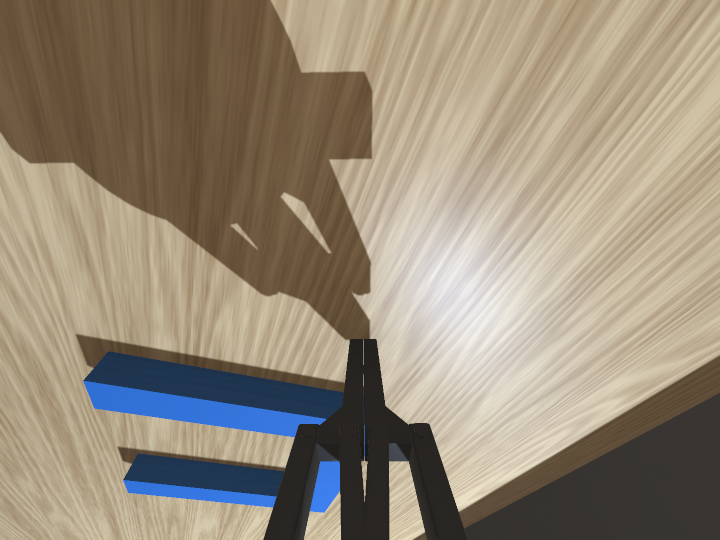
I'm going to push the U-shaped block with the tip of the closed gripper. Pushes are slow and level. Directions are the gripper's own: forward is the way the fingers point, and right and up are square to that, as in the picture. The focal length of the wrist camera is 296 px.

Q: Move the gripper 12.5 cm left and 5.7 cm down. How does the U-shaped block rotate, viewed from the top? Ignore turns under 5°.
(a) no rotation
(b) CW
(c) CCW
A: c
